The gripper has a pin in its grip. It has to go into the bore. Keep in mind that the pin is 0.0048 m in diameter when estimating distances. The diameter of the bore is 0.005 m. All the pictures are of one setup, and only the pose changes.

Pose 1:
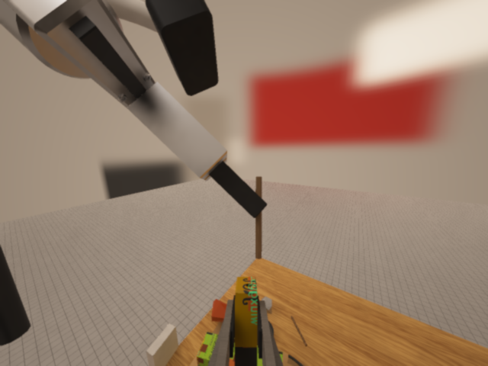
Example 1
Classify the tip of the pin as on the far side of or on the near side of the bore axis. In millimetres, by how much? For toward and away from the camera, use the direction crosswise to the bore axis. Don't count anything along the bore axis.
4.5 mm to the near side
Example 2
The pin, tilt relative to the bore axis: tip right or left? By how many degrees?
0°
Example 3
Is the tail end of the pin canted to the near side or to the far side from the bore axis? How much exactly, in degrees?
0°

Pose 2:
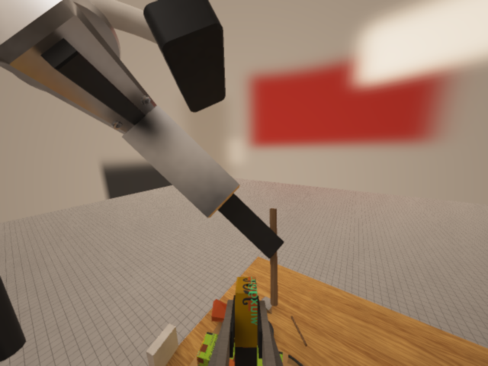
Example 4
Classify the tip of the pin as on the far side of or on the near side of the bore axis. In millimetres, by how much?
19.2 mm to the near side
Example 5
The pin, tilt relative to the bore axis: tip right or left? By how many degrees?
0°
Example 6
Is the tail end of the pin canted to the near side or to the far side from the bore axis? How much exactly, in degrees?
3° to the far side

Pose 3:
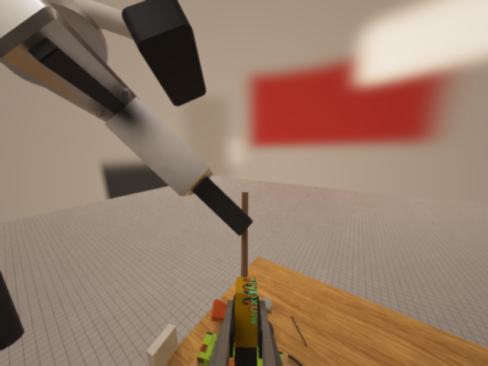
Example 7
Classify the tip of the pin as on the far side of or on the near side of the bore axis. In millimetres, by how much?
8.1 mm to the near side
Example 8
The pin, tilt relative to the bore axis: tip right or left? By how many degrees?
0°
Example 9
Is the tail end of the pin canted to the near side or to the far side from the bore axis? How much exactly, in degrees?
0°

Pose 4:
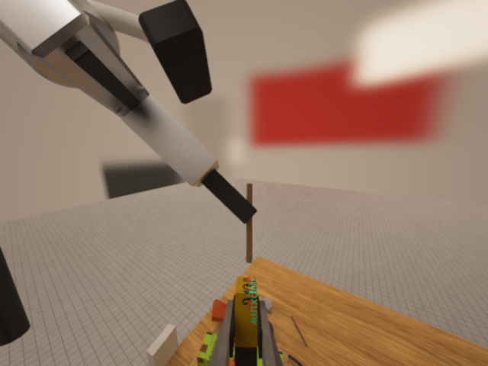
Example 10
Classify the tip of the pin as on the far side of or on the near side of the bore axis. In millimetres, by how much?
0.0 mm
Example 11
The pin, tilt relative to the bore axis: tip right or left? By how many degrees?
0°
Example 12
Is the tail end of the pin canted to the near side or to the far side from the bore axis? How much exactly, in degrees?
0°

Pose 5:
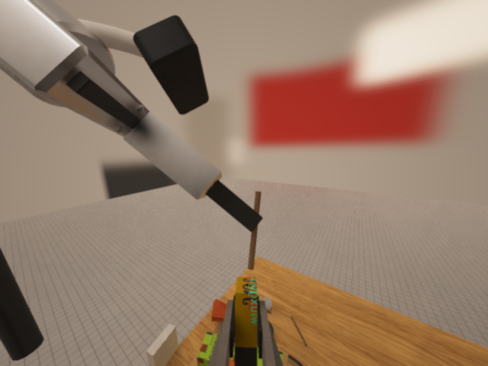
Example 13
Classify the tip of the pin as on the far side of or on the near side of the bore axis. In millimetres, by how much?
1.7 mm to the far side
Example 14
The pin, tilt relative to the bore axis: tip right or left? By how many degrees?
6° left
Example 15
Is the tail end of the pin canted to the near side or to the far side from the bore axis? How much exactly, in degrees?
1° to the far side

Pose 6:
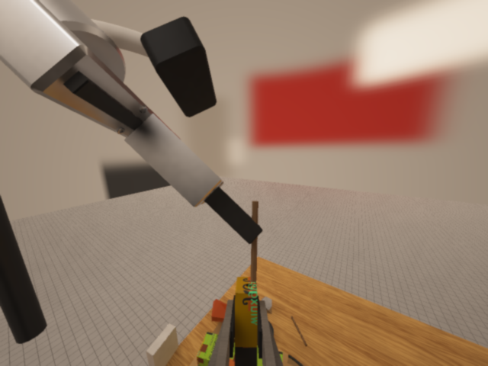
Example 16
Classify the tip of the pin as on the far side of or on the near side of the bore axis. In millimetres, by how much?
0.9 mm to the near side
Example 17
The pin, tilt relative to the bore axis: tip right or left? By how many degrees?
1° left
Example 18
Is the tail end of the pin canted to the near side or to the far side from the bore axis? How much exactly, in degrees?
4° to the near side

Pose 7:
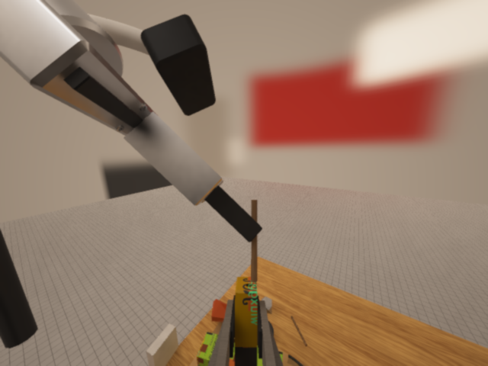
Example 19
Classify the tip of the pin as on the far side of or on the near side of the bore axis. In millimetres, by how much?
3.1 mm to the near side
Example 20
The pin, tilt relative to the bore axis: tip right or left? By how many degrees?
0°
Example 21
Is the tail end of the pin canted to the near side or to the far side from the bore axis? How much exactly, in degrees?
0°

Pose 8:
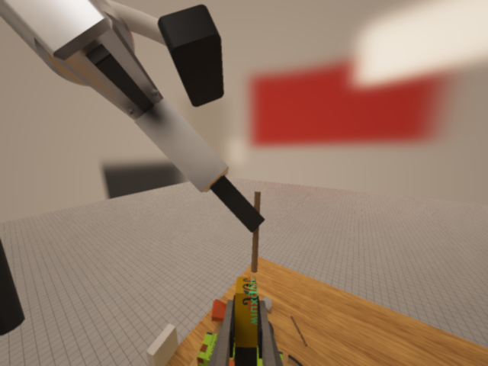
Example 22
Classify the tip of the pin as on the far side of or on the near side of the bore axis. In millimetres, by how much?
1.9 mm to the near side
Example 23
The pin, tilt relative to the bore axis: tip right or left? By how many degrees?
2° left
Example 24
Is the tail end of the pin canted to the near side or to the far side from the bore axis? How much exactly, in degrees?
1° to the far side
